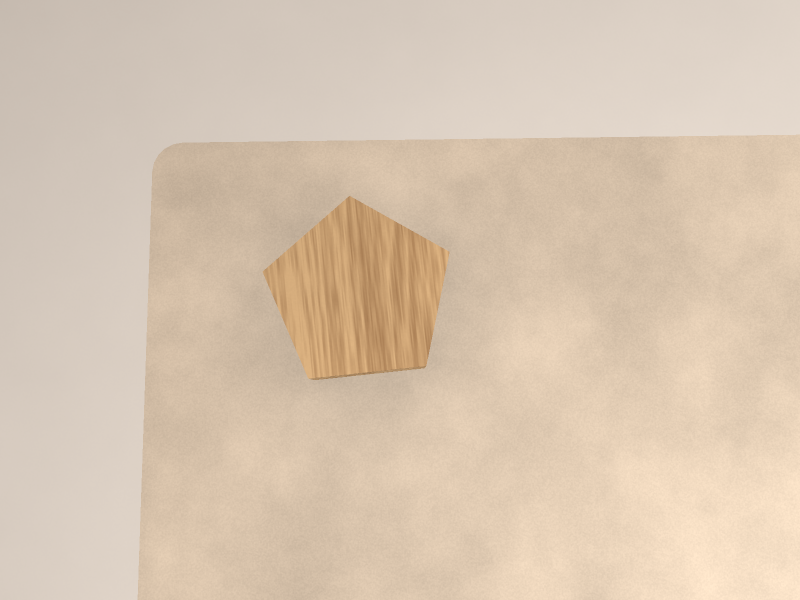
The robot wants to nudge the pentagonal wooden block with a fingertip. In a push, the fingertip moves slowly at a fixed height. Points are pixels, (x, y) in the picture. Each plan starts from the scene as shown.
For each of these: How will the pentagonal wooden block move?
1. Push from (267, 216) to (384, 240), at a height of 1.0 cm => It slides, and turns clockwise by about 30° (seen from above).
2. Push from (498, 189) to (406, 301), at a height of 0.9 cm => It slides, and turns clockwise by about 35° (seen from above).
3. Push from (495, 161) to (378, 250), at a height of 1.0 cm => It slides, and turns counterclockwise by about 10° (seen from above).
